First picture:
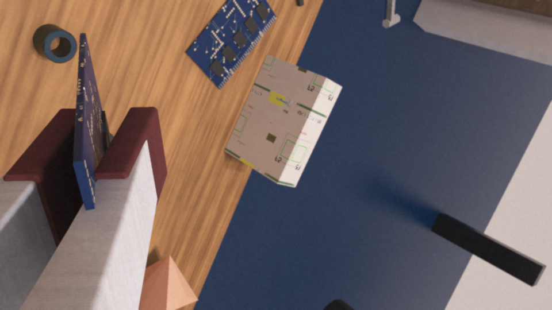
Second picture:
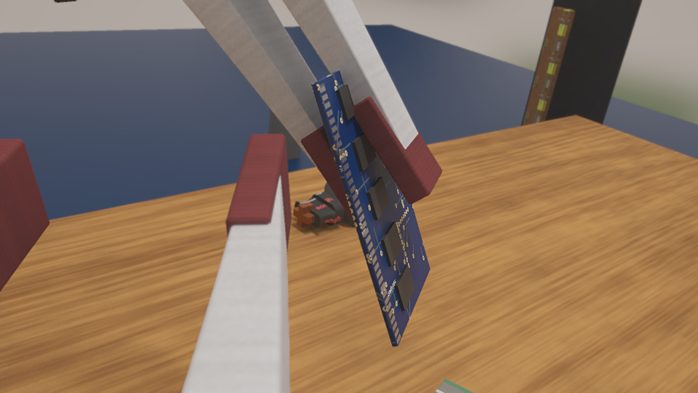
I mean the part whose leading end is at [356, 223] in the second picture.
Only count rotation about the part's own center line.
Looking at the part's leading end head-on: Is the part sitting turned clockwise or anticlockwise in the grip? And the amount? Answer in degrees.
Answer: clockwise, 17°
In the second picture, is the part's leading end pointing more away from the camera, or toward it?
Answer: toward
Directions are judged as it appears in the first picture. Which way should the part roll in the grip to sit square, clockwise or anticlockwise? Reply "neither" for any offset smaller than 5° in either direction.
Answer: clockwise
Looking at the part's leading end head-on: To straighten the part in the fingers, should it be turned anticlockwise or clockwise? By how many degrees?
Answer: anticlockwise, 17°
